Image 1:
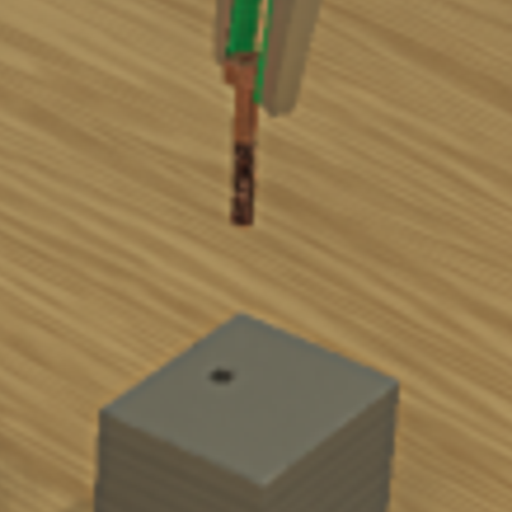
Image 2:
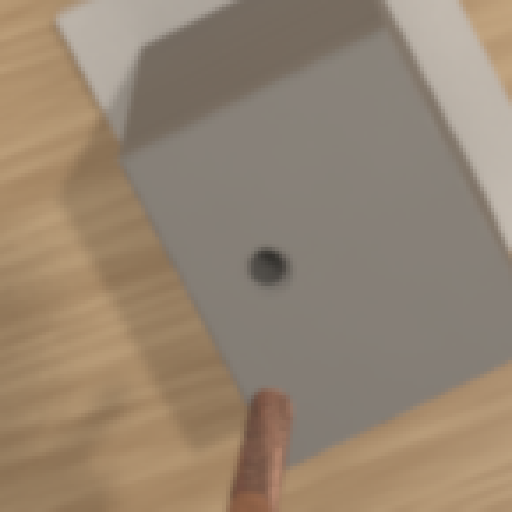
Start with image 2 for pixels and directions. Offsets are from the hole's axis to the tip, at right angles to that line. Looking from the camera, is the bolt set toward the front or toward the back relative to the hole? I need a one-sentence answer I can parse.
It is set toward the front.

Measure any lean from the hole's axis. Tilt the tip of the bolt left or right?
Left

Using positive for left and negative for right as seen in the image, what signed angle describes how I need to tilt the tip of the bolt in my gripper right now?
8°

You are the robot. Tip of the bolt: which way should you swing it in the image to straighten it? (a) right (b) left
b
